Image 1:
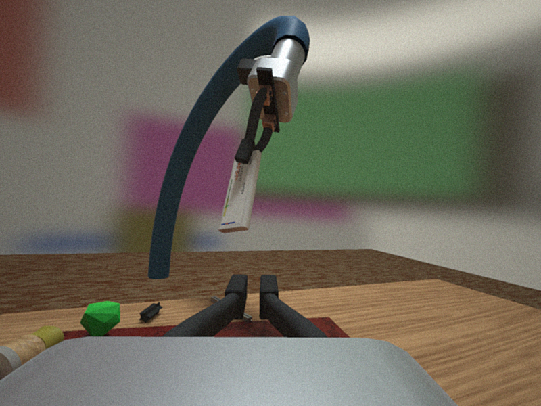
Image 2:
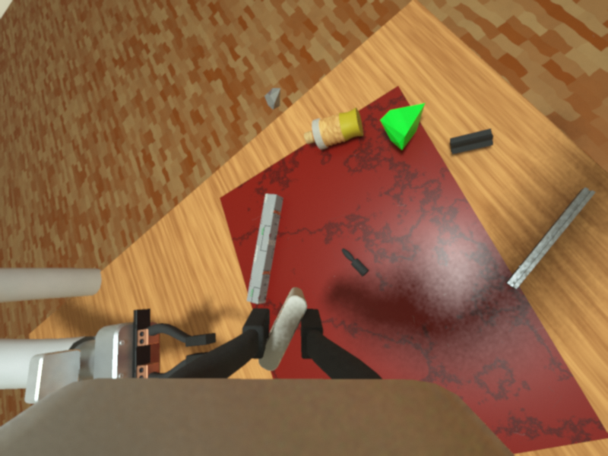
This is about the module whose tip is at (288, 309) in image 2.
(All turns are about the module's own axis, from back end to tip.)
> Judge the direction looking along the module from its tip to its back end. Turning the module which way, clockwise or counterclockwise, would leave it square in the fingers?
Clockwise

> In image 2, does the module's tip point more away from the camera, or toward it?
Away

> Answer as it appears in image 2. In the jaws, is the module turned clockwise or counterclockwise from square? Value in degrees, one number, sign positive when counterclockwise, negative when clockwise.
-26.7

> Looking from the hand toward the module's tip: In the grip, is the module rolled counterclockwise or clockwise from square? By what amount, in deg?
26.7° clockwise
